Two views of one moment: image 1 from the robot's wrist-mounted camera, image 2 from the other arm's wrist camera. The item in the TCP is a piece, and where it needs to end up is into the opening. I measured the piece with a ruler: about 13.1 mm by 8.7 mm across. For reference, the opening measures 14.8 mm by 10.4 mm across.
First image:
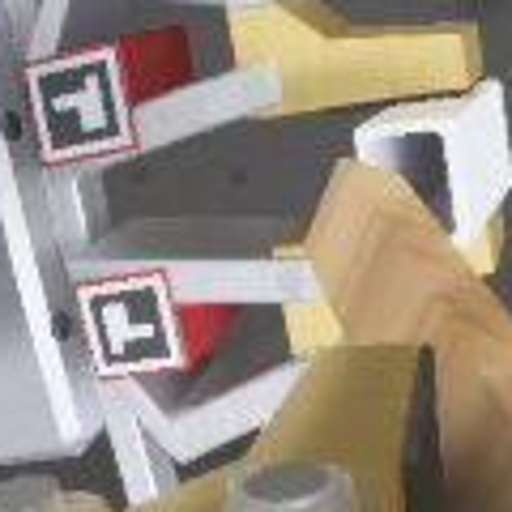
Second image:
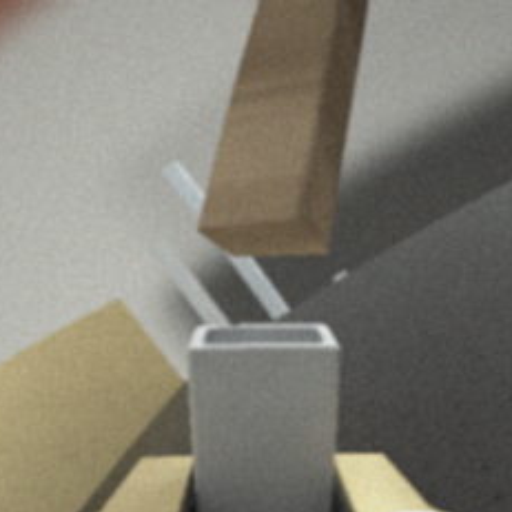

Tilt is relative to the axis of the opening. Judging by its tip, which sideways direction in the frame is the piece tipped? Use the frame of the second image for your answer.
Left
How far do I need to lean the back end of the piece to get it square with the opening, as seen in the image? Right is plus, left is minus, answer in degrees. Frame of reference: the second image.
-10°
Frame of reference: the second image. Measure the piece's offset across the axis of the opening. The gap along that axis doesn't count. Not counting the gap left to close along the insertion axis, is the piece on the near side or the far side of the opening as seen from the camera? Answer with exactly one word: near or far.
near
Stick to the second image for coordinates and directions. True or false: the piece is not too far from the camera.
True
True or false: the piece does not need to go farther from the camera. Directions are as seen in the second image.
False
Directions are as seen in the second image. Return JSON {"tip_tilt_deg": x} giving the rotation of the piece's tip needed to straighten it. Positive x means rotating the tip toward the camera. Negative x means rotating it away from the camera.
{"tip_tilt_deg": -27}
